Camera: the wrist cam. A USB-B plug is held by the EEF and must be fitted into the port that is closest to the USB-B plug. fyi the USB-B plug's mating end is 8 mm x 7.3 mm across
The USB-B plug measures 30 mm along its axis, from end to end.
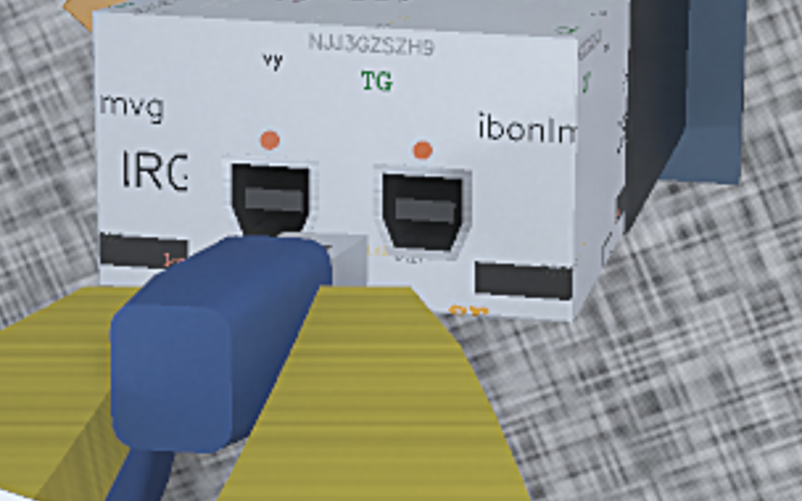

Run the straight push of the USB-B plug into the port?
No. Tilt the USB-B plug's back end 4° down in the image, pivoting on its leading end. Roll it 2° clockwise, as seen from its back end. Shift the USB-B plug 3 mm right. Then push it straight in.
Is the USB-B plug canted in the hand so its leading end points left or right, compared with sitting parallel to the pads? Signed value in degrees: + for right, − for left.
+7
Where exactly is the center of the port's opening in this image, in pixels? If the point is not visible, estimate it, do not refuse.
(422, 212)
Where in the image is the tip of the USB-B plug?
(328, 271)
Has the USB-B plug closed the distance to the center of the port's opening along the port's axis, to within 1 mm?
No
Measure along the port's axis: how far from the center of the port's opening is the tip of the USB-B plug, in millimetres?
18 mm
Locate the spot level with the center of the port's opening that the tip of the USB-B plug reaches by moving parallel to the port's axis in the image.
(392, 213)
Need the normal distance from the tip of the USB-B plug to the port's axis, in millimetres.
3
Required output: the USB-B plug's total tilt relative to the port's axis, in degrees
4
